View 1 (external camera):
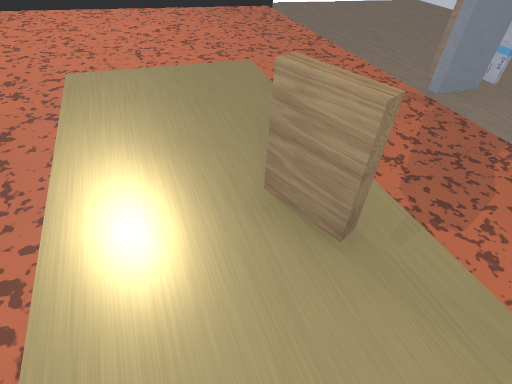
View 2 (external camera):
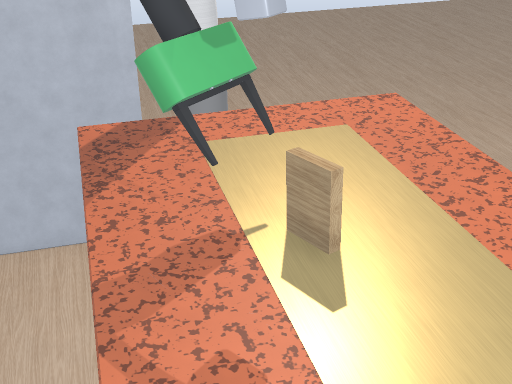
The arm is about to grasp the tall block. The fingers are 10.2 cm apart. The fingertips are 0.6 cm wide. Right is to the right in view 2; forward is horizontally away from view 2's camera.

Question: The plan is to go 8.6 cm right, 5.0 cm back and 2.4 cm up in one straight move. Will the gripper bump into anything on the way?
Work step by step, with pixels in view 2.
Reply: Path of the gripper's tip: (245, 148) to (327, 144)
Height above the table: 8.0 cm to 10.4 cm
Nothing is in the way.
Answer: No.
